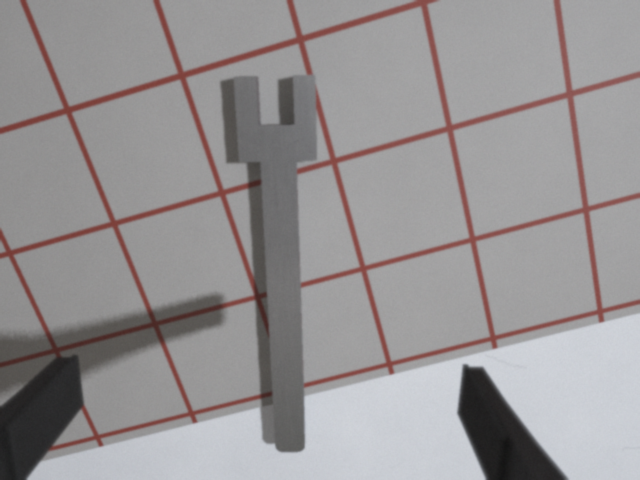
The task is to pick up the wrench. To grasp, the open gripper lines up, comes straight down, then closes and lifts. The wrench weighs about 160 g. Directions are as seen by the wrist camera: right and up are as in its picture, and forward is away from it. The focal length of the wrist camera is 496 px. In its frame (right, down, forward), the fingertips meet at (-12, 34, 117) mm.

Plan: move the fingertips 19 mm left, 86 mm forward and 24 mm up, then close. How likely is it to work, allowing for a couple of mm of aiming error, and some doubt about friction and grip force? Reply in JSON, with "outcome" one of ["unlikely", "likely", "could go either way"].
{"outcome": "could go either way"}

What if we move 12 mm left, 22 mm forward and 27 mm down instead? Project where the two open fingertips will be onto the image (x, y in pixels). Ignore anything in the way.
(77, 454) and (395, 461)

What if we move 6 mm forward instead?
(93, 373) and (452, 381)
